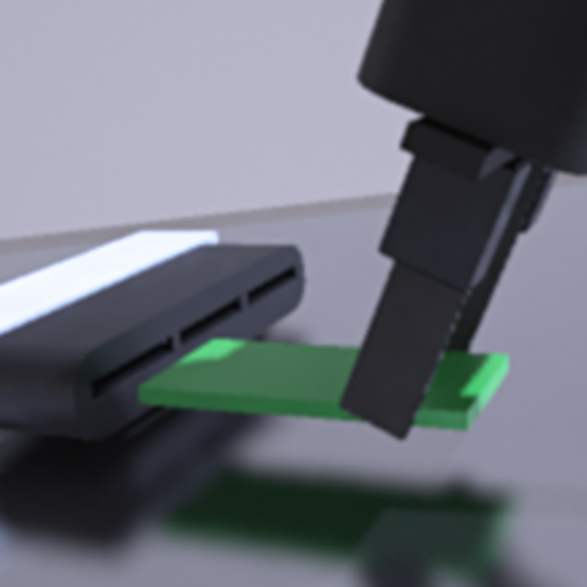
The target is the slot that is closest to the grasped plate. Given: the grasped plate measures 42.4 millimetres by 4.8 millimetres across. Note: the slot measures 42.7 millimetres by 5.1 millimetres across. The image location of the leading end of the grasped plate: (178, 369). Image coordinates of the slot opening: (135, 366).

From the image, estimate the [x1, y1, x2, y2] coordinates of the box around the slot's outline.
[91, 336, 174, 400]
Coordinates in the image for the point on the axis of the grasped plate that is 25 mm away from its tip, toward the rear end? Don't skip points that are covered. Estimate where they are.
(253, 374)
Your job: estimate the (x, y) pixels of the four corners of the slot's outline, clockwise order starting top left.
(91, 383), (172, 336), (174, 351), (94, 400)
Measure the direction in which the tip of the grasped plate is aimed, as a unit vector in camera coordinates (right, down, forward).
[-0.91, -0.01, 0.42]
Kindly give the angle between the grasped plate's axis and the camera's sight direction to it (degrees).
58
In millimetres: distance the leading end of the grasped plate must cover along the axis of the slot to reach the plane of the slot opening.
15.1 mm
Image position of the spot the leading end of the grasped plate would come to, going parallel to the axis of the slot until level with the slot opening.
(135, 366)
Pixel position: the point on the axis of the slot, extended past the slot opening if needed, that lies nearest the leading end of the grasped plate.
(178, 369)
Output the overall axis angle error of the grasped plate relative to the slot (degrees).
0
